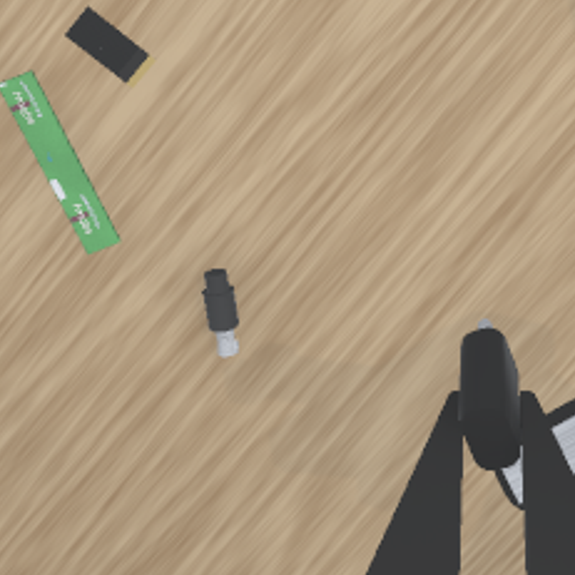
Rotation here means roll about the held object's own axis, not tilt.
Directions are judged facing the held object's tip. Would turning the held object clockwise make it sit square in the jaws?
no

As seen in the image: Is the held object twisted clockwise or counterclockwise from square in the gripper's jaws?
counterclockwise

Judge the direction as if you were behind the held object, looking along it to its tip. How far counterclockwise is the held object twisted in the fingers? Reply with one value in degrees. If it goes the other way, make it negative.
19
